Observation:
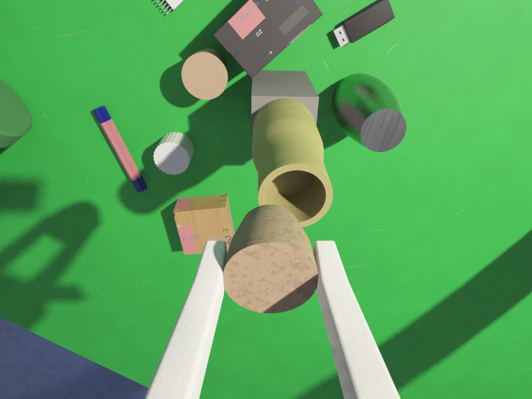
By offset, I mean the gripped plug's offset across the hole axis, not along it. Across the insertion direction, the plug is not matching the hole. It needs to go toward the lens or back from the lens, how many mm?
Back from the lens, 10.8 mm.

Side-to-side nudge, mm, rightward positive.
12.2 mm
